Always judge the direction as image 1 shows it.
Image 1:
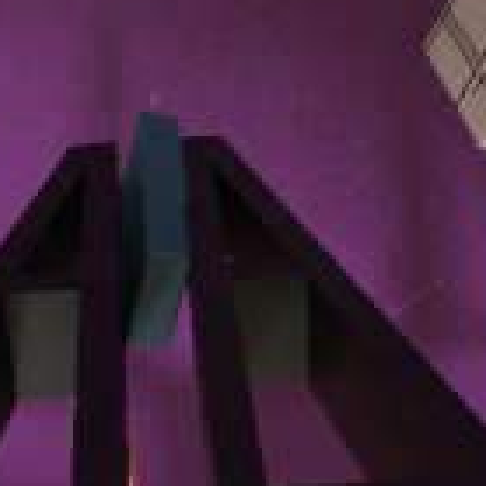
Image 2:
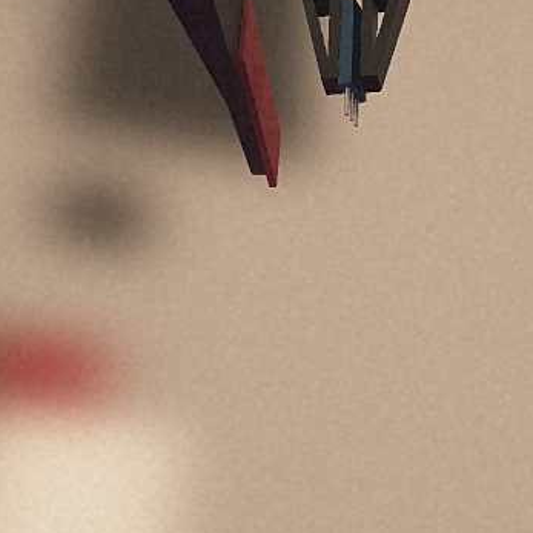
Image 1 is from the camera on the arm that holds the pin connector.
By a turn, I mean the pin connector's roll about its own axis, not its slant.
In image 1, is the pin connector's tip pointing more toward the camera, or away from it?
Away

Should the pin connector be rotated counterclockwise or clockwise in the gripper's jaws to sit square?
Counterclockwise

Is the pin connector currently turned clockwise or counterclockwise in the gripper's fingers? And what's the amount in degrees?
16° clockwise
